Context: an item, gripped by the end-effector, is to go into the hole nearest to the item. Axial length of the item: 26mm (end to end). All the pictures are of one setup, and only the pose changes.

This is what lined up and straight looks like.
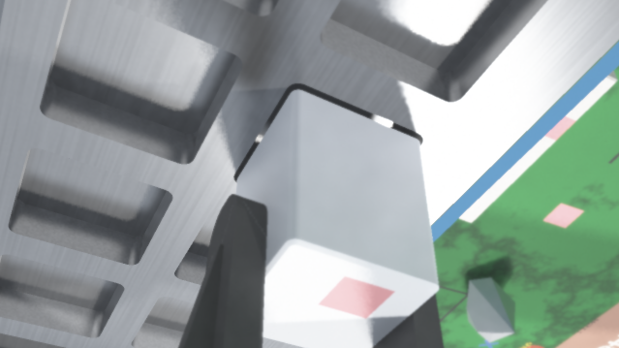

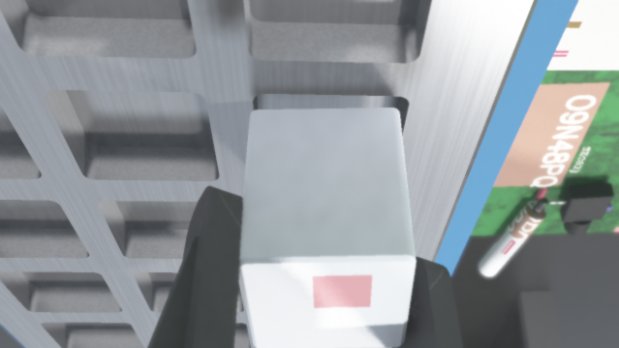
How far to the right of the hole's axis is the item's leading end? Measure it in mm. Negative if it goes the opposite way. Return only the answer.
-0.5
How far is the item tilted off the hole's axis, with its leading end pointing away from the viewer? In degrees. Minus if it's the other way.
10.5
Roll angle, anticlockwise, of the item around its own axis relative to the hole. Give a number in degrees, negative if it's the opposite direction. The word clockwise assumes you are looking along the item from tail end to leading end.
2.9
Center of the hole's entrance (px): (328, 142)

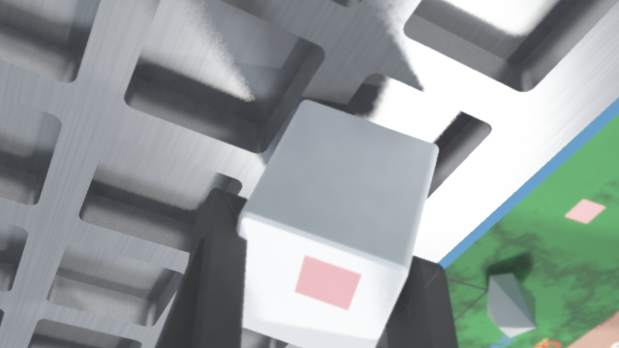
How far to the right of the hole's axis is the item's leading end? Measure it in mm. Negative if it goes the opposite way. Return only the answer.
-6.5
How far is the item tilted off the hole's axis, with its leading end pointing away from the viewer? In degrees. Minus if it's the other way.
10.8
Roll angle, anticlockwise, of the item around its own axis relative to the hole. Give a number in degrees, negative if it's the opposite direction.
16.8
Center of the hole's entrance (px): (395, 149)

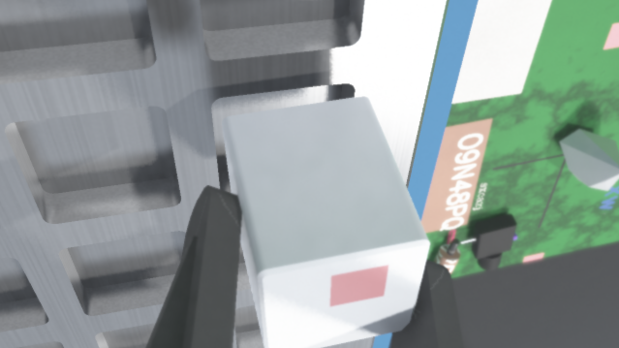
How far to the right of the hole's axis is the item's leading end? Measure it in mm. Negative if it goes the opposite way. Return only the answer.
1.3
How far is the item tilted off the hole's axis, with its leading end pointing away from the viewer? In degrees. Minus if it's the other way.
0.0
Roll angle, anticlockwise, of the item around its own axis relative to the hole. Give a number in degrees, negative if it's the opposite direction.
1.9
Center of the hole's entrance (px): (284, 144)

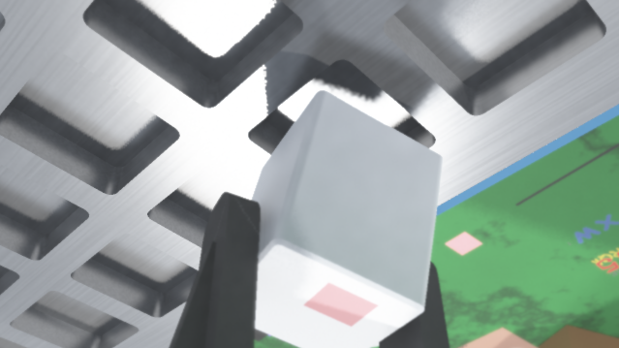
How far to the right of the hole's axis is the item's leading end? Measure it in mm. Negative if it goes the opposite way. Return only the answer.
1.3
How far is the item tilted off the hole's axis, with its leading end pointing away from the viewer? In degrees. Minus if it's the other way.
-0.9
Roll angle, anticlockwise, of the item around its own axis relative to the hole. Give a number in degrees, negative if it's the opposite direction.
16.4
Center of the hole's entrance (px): (341, 138)

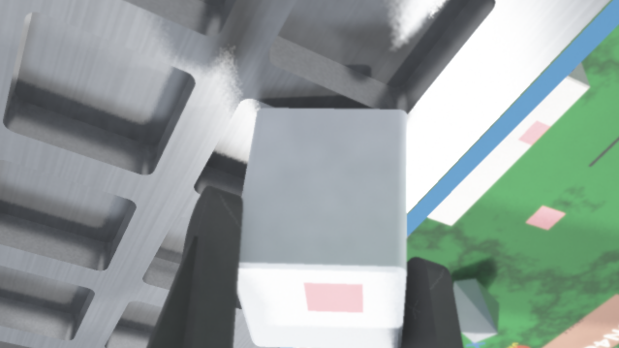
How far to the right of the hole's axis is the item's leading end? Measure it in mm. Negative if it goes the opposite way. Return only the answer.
7.9
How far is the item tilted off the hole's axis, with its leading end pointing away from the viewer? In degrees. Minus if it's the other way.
-3.1
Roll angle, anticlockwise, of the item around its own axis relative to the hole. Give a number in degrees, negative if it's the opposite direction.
31.4
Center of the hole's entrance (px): (282, 171)

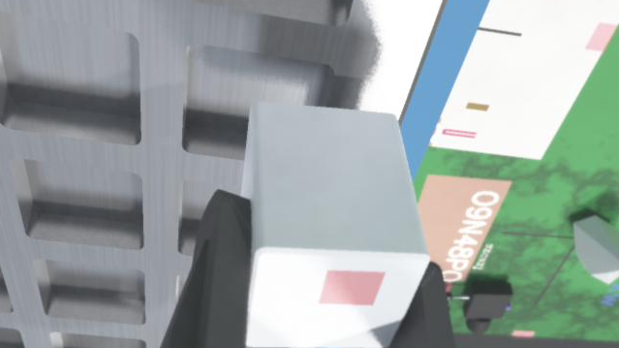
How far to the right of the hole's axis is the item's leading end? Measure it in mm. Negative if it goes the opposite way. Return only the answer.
9.4
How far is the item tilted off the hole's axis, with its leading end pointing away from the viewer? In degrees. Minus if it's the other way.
1.7
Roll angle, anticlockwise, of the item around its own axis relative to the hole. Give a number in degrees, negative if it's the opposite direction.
1.2
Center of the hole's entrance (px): (254, 111)

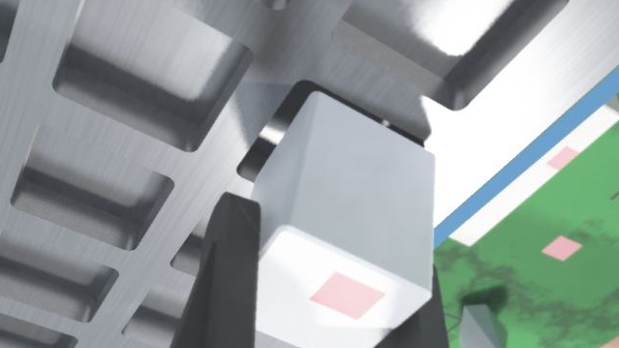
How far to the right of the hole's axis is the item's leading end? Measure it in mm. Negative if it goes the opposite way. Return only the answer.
2.3
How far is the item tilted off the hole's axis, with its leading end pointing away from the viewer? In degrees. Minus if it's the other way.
2.1
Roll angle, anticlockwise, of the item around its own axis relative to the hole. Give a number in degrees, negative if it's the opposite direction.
2.9
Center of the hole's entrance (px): (328, 159)
